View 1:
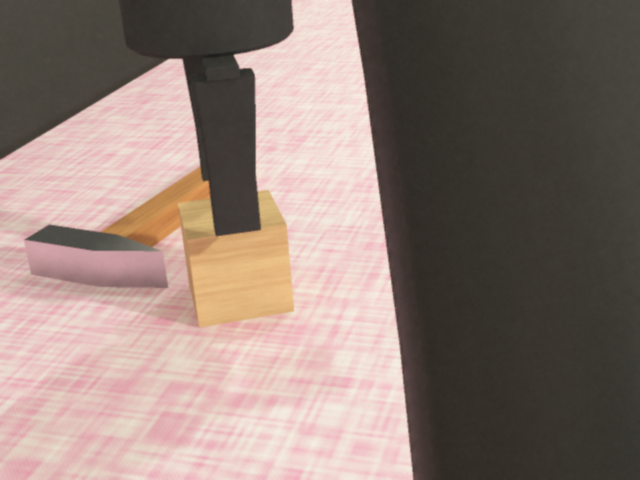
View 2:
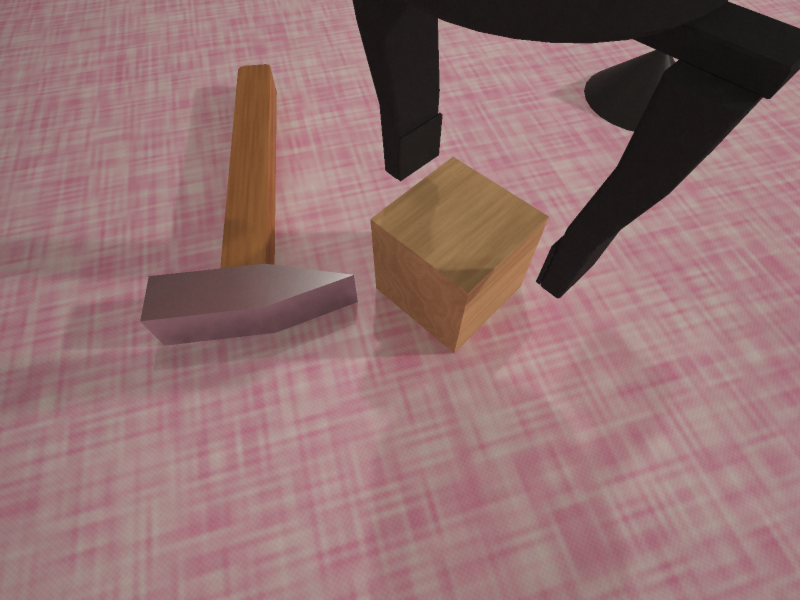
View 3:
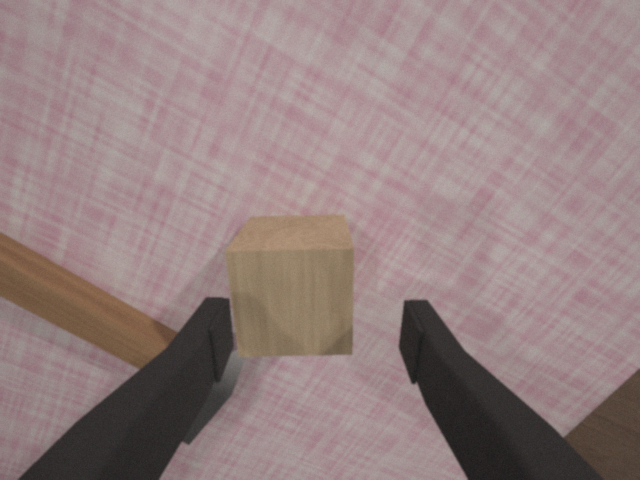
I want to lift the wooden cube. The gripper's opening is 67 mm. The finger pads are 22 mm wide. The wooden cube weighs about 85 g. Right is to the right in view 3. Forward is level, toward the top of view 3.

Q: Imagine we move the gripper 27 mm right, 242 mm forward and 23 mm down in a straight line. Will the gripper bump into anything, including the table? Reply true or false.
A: false
